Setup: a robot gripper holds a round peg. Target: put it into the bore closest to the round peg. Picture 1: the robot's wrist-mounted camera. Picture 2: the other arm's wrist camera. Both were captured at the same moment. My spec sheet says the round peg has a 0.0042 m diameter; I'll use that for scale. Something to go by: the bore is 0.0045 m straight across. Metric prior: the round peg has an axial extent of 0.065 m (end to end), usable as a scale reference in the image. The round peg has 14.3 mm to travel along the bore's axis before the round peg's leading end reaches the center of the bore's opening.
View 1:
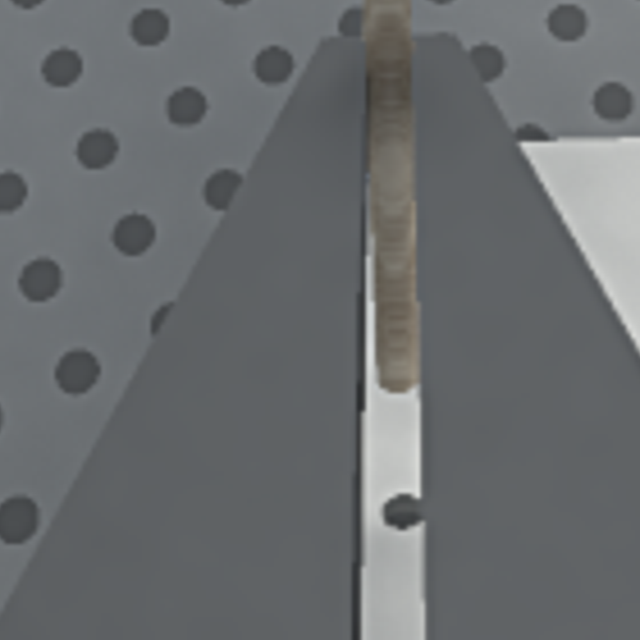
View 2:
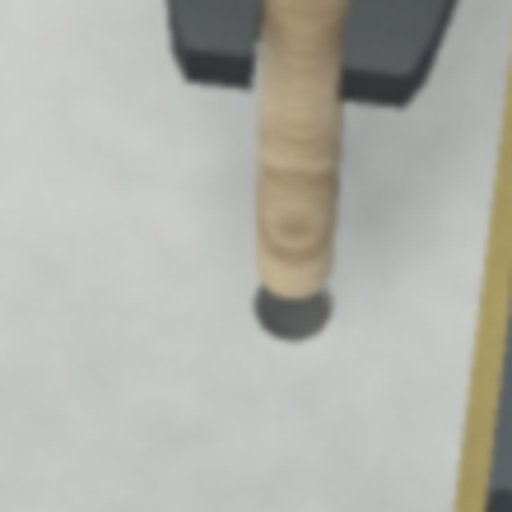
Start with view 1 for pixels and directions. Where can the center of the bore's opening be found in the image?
(403, 511)
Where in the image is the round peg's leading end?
(398, 379)
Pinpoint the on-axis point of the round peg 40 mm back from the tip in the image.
(388, 32)
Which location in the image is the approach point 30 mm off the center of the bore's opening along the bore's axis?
(391, 272)
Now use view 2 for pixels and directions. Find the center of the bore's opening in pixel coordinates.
(293, 304)
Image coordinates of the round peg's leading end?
(294, 262)
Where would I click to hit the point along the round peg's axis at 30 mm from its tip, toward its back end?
(305, 33)
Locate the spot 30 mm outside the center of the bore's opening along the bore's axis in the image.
(312, 96)
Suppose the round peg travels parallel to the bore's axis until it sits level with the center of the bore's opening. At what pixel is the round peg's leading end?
(286, 354)
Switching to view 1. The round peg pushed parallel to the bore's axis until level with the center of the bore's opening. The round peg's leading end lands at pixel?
(403, 488)
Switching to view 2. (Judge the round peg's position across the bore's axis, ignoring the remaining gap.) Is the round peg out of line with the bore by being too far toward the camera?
Yes
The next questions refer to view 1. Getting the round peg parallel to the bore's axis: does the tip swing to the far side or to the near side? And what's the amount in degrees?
0°
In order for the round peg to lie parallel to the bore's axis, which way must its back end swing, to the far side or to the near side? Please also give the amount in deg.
0°
